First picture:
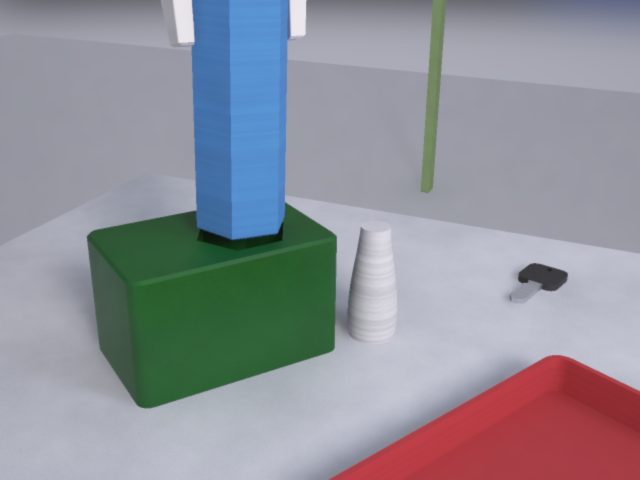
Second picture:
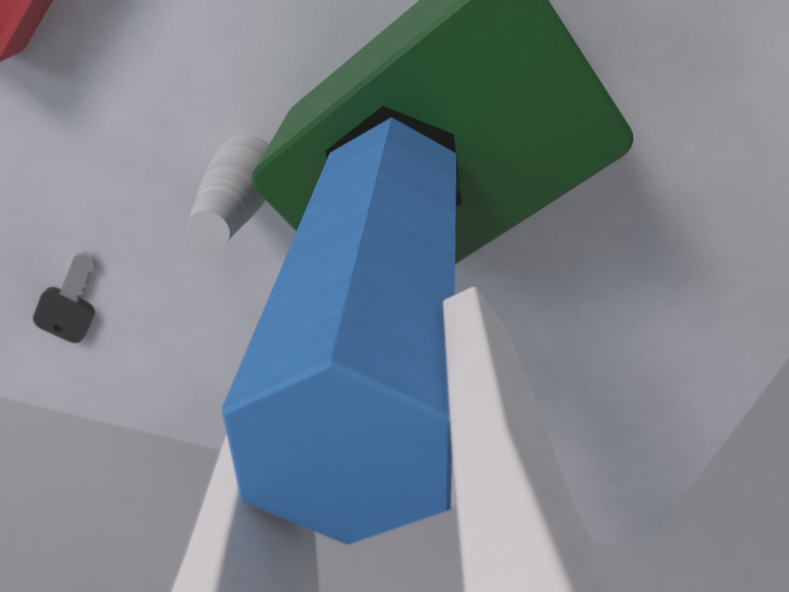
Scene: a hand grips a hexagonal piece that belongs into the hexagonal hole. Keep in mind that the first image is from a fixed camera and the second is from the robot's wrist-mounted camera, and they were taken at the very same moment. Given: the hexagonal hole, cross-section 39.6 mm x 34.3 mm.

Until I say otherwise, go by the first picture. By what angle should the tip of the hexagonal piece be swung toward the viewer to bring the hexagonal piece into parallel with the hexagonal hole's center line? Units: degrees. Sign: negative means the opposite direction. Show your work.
If it were straight, the hexagonal piece would be seen about 68° from end-on
It's seen about 68° from end-on
Its rear end leans 68 - 68 = 0°
Final answer: 0
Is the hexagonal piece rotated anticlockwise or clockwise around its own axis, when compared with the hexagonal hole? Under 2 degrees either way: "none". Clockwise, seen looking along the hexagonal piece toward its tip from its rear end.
clockwise
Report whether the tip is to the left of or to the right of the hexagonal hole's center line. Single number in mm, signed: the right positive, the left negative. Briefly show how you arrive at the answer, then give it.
Tip at [241, 222], hexagonal hole at [241, 231]
Gap along the axis ≈ 3.1 mm
Pushed straight in, it lands at [242, 230]
Its miss has a component of 0.7 px to the right
Scale that way ≈ 2.44 px/mm
Offset = 0.7 / 2.44 = 0.3 mm
Final answer: 0.3
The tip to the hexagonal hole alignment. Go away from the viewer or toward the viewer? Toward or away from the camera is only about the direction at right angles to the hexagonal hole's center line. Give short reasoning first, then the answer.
The first picture: tip at [241, 222], hexagonal hole at [241, 231]
The second picture: tip at [393, 186], hexagonal hole at [394, 177]
Let g be the gap along the axis, d the offset away from the first picture's camera, and s the offset to the right in the first picture
s ≈ 0.3 mm
In the first picture it looks 3.3 mm out along the axis: 0.92 g + 0.39 d = 3.3
In the second picture it looks 2.2 mm out along the axis: 0.39 g + 0.86 d + 0.33 s = 2.2
Solving: g = 3.2 mm, d = 1.0 mm
Final answer: toward
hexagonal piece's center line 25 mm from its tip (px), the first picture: [241, 164]
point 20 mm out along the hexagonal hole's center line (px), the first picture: [239, 185]
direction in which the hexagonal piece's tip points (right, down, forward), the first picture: [-0.03, 0.92, 0.40]
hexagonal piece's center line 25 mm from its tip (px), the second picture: [385, 229]
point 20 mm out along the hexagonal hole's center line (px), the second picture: [390, 209]
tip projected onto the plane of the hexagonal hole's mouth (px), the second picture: [394, 181]
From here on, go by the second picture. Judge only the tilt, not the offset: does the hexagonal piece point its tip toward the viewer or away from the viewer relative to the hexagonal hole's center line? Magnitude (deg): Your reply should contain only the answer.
1 degree toward
